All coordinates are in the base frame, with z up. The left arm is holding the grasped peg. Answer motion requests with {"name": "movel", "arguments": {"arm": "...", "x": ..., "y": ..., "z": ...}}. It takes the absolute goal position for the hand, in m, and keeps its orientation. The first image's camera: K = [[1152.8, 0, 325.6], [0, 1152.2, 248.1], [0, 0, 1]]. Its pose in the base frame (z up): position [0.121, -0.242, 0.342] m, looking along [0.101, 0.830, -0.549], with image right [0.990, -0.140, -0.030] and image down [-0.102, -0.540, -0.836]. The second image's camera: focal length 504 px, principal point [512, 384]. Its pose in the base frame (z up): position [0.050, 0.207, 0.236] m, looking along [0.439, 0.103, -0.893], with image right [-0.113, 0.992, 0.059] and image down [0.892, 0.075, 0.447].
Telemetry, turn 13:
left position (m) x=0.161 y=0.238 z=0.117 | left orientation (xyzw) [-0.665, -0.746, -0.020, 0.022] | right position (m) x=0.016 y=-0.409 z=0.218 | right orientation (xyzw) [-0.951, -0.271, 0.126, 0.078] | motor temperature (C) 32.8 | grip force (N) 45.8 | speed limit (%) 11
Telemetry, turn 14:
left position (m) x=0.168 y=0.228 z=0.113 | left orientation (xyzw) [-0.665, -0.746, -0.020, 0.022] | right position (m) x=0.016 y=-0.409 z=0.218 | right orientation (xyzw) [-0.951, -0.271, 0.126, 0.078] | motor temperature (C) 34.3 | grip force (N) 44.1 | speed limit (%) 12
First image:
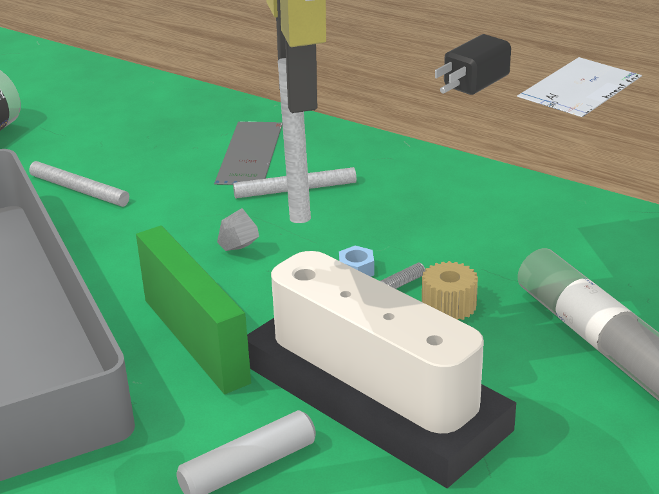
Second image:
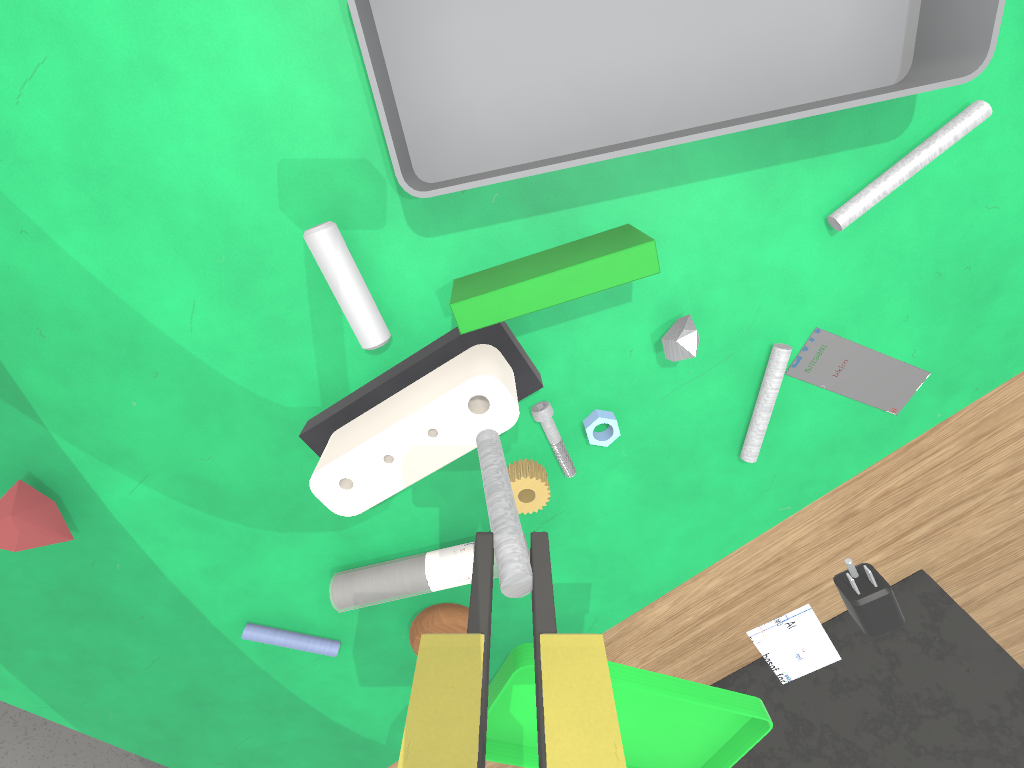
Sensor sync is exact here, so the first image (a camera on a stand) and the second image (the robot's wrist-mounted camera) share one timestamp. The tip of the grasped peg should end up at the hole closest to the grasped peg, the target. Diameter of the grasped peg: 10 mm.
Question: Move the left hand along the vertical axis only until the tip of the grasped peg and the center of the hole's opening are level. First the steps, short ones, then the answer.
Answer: Now at x=0.168 y=0.228 z=0.113
Move by x=0.000 y=0.000 z=-0.029
x: 0.168 + 0.000 = 0.168
y: 0.228 + 0.000 = 0.228
z: 0.113 - 0.029 = 0.084
Answer: {"name": "movel", "arguments": {"arm": "left", "x": 0.168, "y": 0.228, "z": 0.084}}

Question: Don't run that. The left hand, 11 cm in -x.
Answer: {"name": "movel", "arguments": {"arm": "left", "x": 0.058, "y": 0.228, "z": 0.113}}
